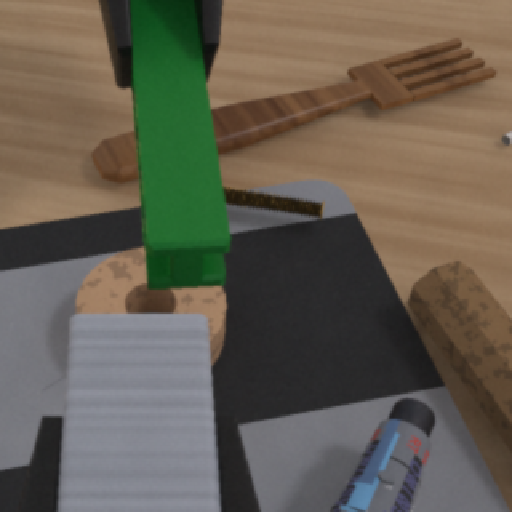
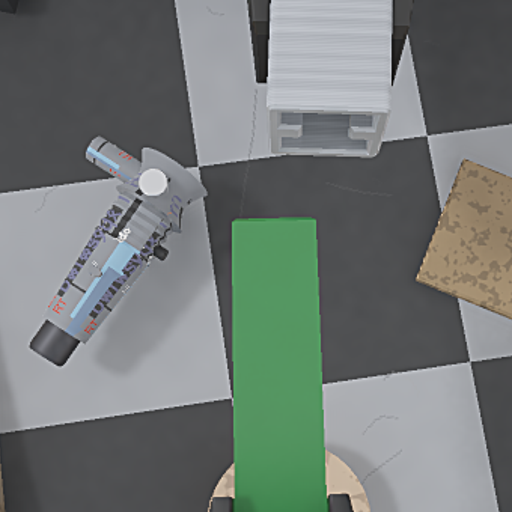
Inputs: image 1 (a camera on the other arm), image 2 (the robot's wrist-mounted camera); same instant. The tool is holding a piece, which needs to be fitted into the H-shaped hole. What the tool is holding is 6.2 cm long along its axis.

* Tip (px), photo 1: (188, 268)
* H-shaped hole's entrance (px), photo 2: (325, 134)
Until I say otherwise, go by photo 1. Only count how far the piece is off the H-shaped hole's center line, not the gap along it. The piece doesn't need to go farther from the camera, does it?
No, it doesn't.
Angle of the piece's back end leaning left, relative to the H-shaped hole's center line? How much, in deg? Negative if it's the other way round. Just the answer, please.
3.3
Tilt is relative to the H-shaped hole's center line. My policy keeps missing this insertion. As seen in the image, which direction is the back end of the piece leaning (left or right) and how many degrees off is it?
Left, 3.3 degrees
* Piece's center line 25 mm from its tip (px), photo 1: (171, 127)
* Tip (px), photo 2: (274, 231)
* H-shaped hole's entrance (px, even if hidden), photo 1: (138, 350)
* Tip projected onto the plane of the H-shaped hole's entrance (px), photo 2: (277, 135)
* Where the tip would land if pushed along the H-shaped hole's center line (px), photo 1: (192, 354)
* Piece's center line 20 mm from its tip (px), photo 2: (277, 385)
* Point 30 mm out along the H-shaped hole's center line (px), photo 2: (319, 363)
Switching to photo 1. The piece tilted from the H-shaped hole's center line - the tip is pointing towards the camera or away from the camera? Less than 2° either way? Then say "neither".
Away
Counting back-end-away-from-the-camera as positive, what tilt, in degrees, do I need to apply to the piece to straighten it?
5.3 degrees
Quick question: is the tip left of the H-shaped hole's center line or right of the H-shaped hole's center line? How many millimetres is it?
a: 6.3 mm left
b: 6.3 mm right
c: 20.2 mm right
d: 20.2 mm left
b
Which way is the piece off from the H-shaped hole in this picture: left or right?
right
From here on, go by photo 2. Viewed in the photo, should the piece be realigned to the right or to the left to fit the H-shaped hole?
Right
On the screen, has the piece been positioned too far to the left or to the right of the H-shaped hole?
It has been positioned too far to the left.
